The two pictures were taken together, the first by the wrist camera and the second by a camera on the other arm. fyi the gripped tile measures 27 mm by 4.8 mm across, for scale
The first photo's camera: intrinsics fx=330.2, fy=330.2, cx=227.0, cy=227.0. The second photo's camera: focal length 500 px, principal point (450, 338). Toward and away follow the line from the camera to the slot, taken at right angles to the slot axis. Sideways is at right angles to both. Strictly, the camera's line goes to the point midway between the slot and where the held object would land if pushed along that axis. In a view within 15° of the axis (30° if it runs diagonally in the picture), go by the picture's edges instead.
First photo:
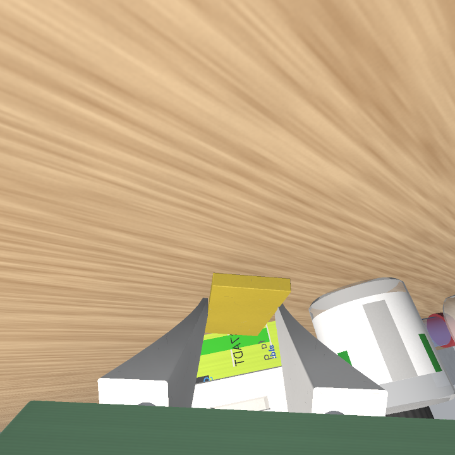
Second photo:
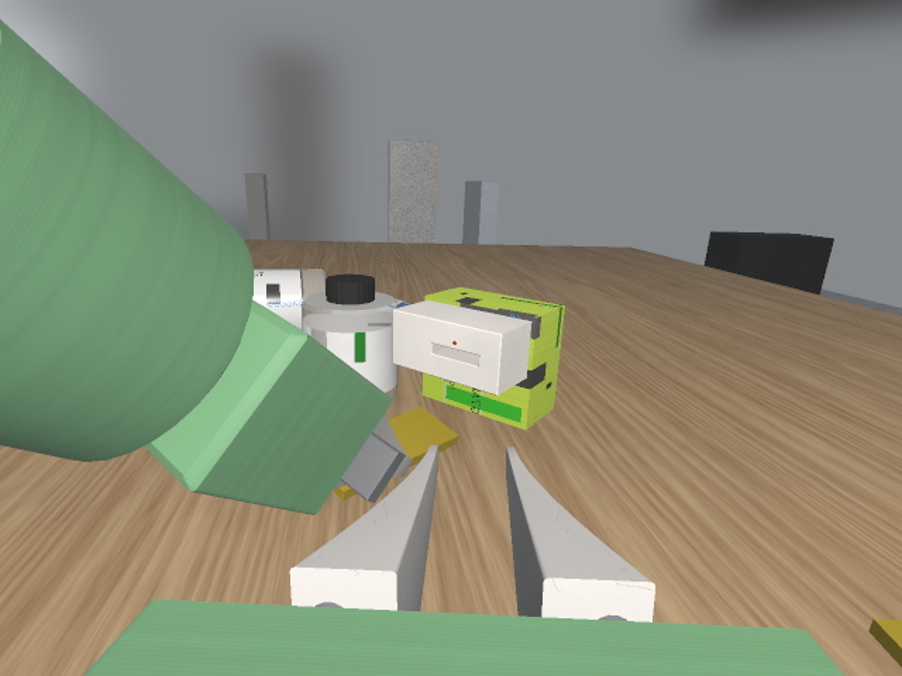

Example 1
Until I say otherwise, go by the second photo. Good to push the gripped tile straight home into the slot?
Not yet. Tilt the gripped tile's back end 5 degrees toward the bottom of the picture and 6 degrees to the near side, pivoting on its tip. Twist it 13 degrees counterclockwise, as seen from its back end. Move the gripped tile 26.9 mm toward the top of the picture and 23.1 mm to the near side. Then guide it straight in.
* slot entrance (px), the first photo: (240, 407)
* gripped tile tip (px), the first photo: (231, 329)
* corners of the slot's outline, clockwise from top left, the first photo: (211, 407), (267, 395), (269, 408), (213, 420)
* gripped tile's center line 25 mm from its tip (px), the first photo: (237, 316)
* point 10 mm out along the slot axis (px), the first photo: (240, 407)
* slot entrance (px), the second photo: (454, 354)
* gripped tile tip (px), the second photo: (439, 424)
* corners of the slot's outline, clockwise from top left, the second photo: (431, 343), (478, 355), (478, 366), (431, 353)
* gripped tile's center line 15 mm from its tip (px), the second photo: (417, 434)
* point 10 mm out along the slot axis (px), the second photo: (442, 359)
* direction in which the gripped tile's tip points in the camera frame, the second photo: [0.68, -0.19, 0.71]
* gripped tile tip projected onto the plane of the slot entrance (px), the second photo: (447, 419)
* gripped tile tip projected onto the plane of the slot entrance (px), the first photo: (231, 332)
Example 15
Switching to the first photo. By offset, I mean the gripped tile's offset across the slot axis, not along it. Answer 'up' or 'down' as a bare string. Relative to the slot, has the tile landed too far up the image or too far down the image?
up
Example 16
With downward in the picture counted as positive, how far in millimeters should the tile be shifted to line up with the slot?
+35.2 mm
